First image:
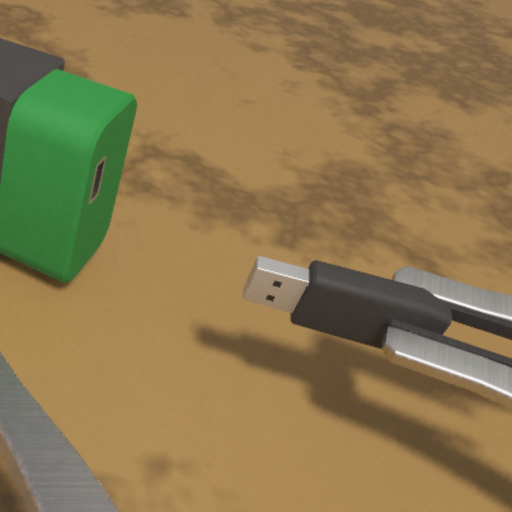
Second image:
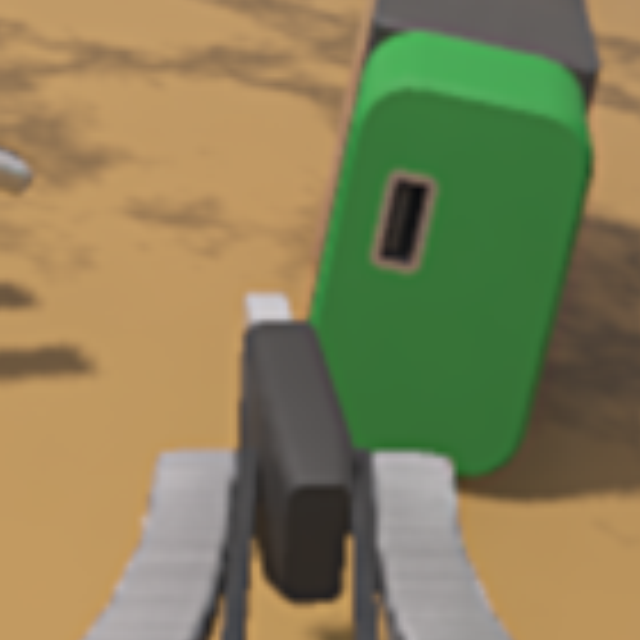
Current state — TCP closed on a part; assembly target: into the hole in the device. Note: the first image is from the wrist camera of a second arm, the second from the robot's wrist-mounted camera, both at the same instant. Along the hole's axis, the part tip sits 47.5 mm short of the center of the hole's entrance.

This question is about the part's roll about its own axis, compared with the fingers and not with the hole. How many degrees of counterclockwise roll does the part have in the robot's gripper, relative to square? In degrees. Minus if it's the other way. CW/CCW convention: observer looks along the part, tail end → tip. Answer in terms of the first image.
-2

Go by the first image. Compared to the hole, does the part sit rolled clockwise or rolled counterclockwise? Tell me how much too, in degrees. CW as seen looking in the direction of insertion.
8 degrees counterclockwise

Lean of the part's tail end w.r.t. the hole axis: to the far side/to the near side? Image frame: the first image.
Far side

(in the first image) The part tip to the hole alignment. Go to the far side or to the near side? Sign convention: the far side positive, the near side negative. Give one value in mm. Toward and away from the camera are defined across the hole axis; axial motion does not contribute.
11.6

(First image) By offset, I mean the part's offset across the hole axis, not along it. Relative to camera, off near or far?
Near

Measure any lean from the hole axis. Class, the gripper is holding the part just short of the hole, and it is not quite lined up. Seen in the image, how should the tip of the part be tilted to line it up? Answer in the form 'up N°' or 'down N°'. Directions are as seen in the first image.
up 8°

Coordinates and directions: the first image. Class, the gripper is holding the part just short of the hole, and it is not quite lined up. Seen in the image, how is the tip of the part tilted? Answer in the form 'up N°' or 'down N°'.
down 8°
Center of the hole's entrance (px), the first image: (97, 180)
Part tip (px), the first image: (249, 277)
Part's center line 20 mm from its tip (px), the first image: (336, 301)
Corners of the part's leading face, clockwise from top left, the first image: (257, 254), (256, 268), (242, 299), (243, 286)
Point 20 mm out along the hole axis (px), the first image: (163, 206)
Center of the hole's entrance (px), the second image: (404, 222)
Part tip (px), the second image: (262, 341)
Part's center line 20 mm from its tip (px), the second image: (285, 428)
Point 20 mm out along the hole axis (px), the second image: (397, 275)
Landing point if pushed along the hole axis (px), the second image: (301, 202)
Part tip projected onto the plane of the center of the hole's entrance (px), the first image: (75, 204)

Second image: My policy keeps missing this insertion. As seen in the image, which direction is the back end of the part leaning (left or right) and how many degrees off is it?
Right, 14 degrees
